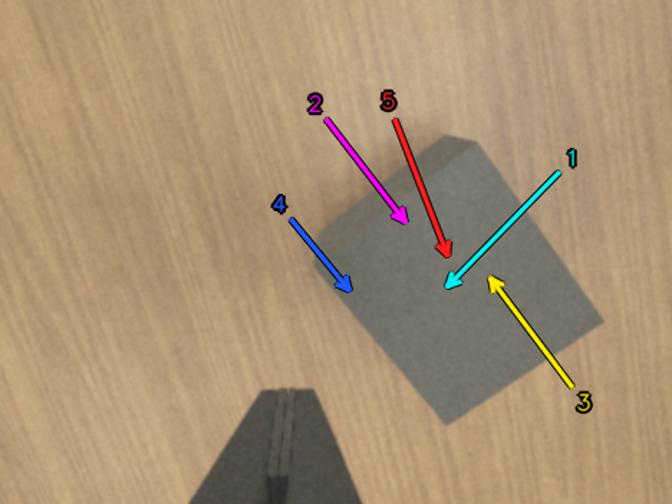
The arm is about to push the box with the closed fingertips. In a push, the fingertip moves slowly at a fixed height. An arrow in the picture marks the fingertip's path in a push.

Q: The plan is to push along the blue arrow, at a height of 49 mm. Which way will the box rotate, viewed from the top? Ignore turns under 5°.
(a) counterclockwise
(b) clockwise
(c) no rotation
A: a
